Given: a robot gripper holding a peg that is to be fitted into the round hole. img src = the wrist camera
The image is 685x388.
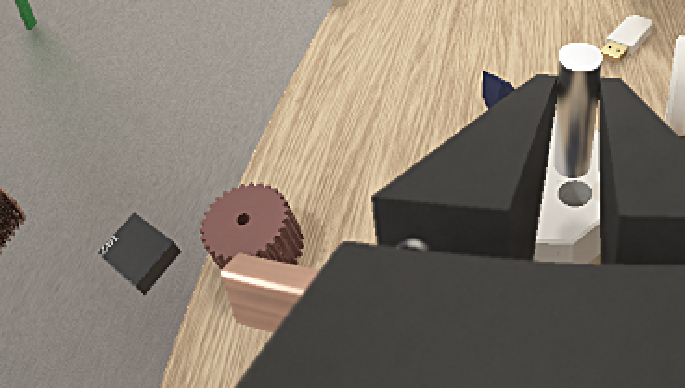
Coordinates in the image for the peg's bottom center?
(572, 163)
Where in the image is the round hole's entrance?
(575, 193)
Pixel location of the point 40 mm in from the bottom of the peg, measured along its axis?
(578, 81)
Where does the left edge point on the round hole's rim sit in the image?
(557, 193)
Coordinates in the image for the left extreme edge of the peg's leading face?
(553, 163)
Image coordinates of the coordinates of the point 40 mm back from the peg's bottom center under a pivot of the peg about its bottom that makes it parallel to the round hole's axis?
(572, 75)
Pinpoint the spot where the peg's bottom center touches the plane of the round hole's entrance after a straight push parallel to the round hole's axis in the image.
(572, 199)
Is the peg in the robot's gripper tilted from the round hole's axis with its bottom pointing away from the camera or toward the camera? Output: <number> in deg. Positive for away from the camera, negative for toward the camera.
4
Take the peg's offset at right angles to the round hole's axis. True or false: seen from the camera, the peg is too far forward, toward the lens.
True
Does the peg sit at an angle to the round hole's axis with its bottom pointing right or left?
left
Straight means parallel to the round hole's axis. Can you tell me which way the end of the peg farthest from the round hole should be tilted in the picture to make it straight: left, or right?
Left
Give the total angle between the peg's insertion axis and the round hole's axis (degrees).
4°
